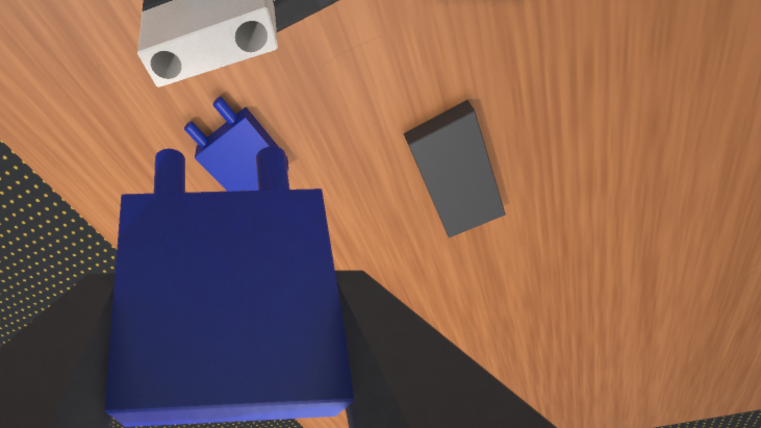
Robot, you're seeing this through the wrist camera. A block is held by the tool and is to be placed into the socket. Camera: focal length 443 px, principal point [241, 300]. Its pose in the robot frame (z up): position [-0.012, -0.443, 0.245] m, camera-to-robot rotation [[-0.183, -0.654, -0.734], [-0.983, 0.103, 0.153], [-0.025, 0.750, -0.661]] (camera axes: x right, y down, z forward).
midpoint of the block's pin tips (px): [220, 156]
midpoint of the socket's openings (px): [207, 51]
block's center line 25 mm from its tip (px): [224, 254]
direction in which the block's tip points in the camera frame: [-0.05, -0.91, 0.42]
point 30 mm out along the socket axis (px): [206, 146]
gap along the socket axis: 29 mm
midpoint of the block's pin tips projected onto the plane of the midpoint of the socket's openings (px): [219, 65]
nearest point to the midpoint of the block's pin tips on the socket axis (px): [206, 144]
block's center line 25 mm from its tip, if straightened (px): [221, 254]

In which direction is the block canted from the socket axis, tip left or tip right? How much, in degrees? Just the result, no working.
1° left

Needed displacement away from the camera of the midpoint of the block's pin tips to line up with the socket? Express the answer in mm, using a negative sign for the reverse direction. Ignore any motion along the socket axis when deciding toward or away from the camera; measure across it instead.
-3

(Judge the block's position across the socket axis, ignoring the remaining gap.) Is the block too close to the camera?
No.

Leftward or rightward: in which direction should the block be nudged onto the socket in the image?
Leftward

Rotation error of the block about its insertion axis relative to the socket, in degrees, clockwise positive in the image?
+19

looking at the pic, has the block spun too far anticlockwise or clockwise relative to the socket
clockwise

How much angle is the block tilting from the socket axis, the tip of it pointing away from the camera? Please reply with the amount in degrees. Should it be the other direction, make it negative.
0

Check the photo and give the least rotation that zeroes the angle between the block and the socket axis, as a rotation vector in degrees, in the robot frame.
[-1, 1, 0]

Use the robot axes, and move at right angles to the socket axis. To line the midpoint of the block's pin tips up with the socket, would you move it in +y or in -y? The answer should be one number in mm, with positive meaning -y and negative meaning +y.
-2

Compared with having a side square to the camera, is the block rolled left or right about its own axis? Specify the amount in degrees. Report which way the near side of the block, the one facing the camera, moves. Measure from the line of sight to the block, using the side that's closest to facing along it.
1° right

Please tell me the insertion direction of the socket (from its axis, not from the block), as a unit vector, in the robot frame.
[0.28, 0.00, -0.96]

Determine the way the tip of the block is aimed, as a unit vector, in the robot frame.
[0.29, 0.02, -0.96]
